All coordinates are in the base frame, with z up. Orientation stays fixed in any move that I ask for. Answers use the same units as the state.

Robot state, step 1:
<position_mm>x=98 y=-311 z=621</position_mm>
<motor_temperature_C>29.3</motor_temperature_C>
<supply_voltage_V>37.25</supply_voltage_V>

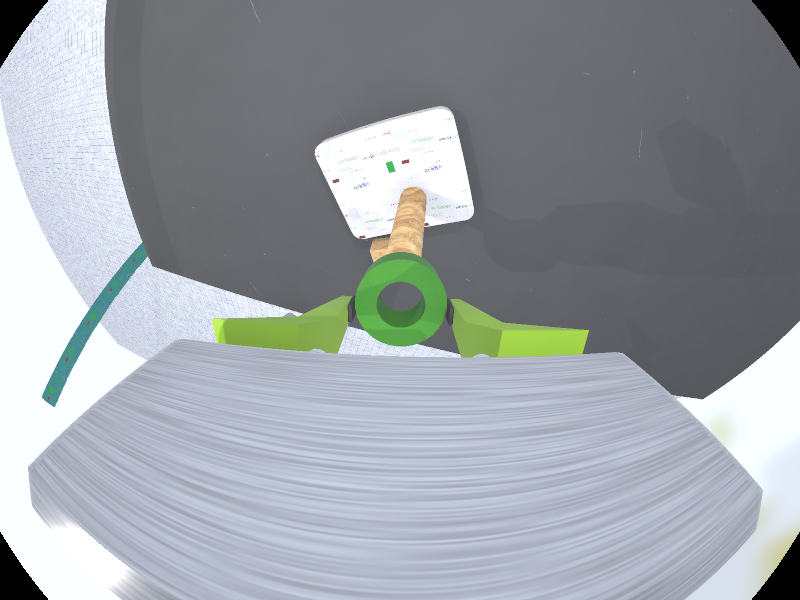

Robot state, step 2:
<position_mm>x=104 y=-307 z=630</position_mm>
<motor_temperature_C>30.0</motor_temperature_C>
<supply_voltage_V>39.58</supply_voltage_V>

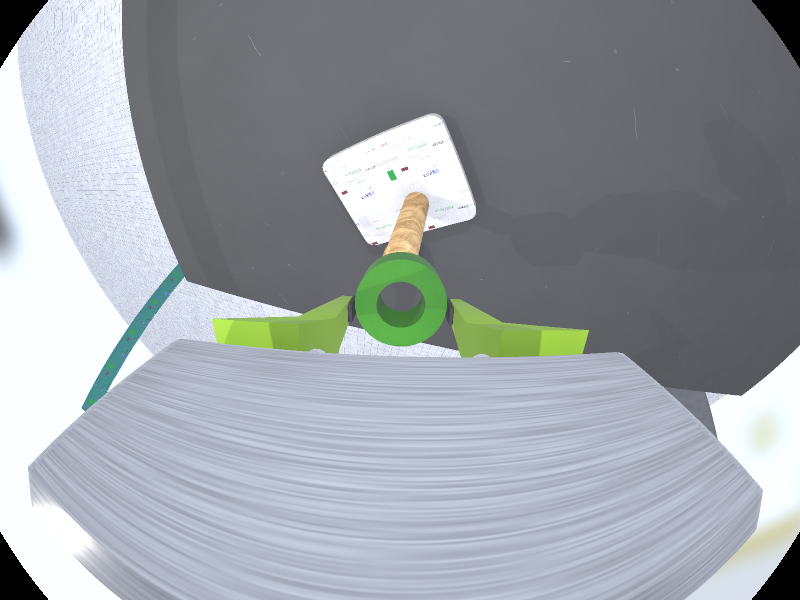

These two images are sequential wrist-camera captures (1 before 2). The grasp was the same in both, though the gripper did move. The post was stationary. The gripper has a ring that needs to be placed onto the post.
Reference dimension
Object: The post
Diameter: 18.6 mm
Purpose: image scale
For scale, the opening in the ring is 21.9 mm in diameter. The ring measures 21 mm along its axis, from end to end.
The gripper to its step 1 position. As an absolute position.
x=98 y=-311 z=621
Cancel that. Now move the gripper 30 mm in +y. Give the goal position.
x=104 y=-277 z=630
